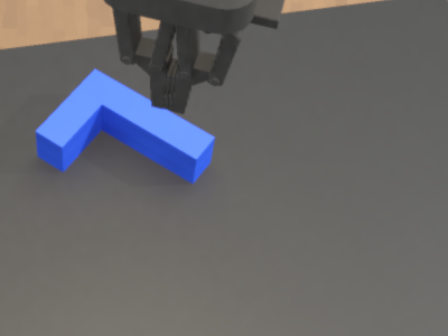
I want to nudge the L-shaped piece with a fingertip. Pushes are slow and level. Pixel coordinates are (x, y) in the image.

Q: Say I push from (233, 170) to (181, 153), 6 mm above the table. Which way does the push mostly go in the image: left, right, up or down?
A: left

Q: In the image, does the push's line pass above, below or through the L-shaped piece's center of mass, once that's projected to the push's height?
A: Through it

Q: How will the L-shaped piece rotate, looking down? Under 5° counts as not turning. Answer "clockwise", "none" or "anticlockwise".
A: none
